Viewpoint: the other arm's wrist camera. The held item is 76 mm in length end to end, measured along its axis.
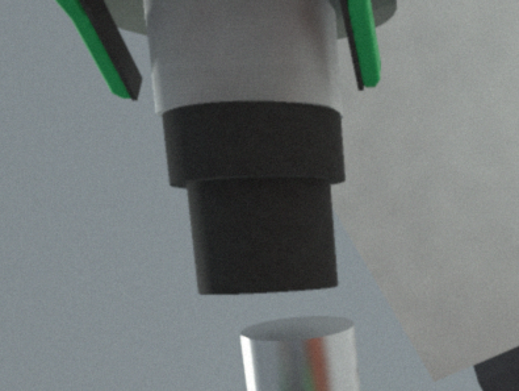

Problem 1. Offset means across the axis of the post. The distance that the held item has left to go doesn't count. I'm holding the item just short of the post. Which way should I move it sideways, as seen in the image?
Right.
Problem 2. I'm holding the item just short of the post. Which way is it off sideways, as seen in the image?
Left.
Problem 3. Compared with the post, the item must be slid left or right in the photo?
Right
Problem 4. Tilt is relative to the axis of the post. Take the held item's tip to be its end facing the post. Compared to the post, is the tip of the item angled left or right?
Left.
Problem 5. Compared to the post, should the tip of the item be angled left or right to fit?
Right.
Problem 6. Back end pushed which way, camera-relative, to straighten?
Toward the camera.
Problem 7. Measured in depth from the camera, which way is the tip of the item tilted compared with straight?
Toward the camera
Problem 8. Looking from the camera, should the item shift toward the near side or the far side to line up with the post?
Near side
